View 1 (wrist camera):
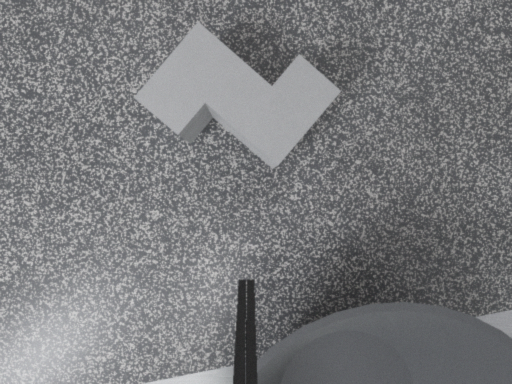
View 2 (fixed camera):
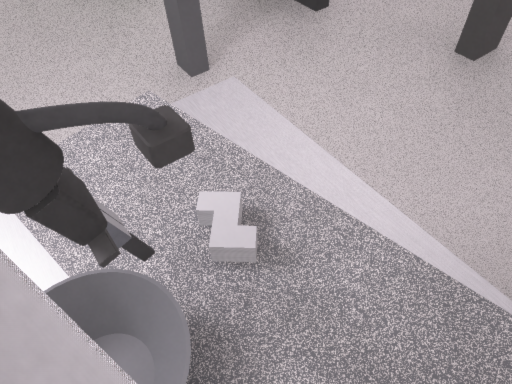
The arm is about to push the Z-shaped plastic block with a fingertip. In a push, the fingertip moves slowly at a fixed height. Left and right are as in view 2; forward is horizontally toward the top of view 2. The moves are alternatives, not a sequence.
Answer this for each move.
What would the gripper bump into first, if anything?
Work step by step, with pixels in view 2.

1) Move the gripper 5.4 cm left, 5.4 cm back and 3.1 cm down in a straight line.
Path of the gripper's tip: (149, 255) to (88, 325)
Height above the table: 4.8 cm to 1.7 cm
After 1.6 cm, a finger hits the bowl at (123, 270).
Answer: The bowl

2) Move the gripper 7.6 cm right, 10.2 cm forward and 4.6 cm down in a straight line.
Path of the gripper's tip: (149, 255) to (237, 199)
Height above the table: 4.8 cm to 0.2 cm
After 8.1 cm, a finger hits the Z-shaped plastic block at (209, 213).
Answer: The Z-shaped plastic block

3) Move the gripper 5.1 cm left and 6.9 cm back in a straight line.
Path of the gripper's tip: (149, 255) to (72, 329)
Height above the table: 4.8 cm to 4.8 cm
After 1.5 cm, a finger hits the bowl at (127, 270).
Answer: The bowl
